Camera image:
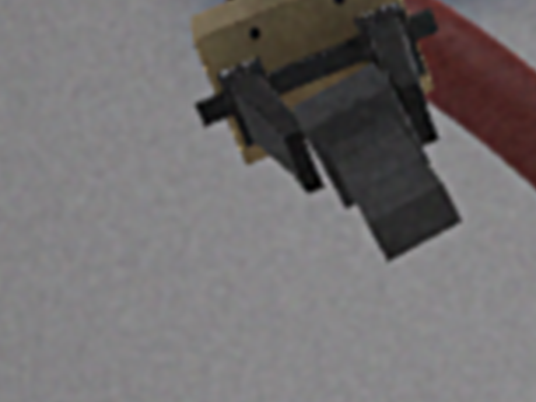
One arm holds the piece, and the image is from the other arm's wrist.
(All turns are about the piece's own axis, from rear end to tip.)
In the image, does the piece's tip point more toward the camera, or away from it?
toward
